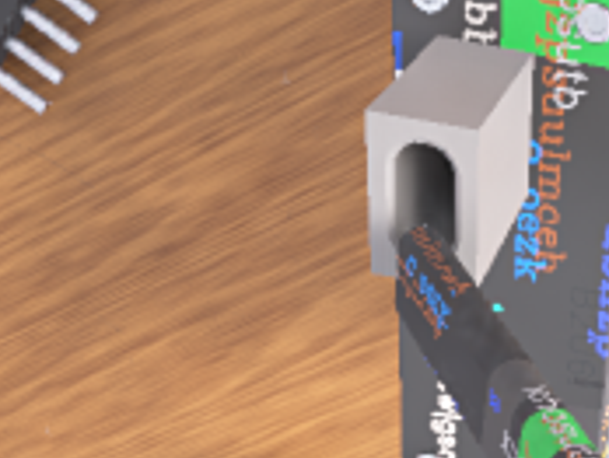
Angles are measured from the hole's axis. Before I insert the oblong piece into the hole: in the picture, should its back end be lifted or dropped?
Lifted

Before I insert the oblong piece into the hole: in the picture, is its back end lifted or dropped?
Dropped

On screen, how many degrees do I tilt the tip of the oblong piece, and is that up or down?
6°, down

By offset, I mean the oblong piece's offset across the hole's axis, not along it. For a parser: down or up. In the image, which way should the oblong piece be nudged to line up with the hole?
up

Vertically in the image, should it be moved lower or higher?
Higher

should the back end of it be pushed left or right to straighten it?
left

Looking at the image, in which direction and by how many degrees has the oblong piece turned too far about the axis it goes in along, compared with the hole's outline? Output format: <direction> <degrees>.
clockwise 5
